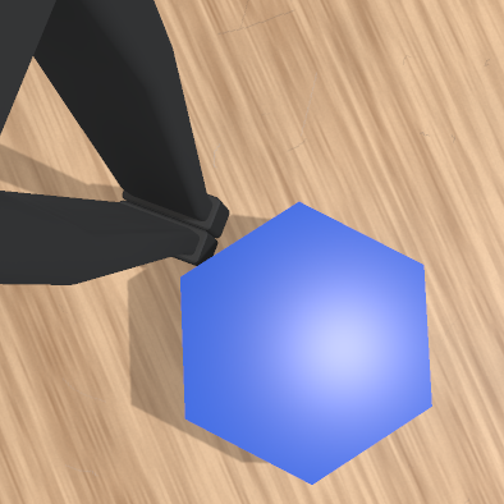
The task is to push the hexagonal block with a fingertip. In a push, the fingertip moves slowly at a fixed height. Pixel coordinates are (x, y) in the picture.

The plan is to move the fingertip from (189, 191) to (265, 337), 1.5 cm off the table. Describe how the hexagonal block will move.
It slides, and turns counterclockwise by about 20° (seen from above).

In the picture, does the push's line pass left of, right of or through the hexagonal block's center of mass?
Left of it

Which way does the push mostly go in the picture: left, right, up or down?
down
